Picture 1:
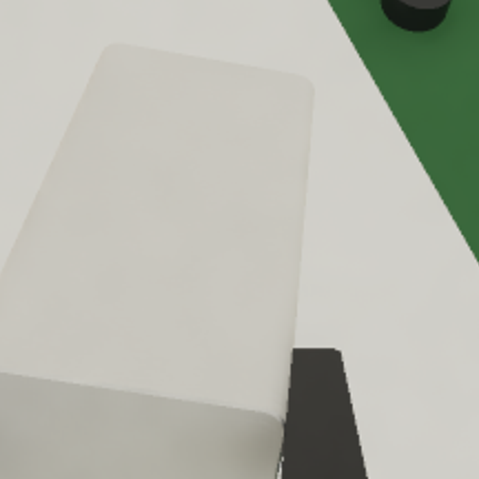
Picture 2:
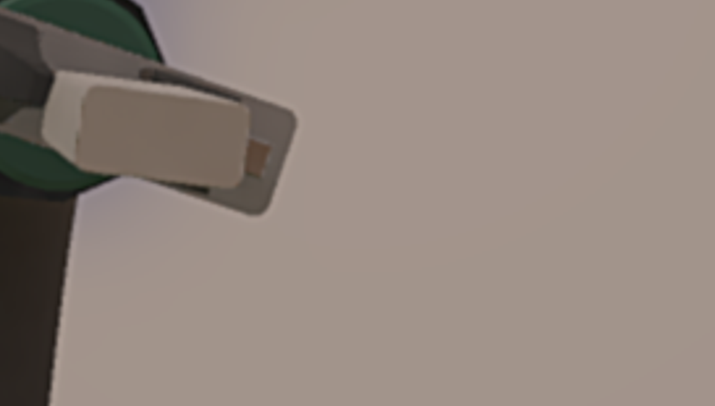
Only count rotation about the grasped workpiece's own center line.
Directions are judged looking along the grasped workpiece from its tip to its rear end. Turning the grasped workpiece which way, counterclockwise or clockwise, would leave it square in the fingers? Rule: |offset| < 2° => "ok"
clockwise

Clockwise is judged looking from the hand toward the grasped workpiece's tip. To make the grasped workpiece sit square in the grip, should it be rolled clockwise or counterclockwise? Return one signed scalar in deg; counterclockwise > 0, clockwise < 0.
11

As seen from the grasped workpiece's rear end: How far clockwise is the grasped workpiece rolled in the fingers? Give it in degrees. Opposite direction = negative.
11

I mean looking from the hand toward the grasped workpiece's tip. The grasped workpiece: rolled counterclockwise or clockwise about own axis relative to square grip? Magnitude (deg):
clockwise, 11°
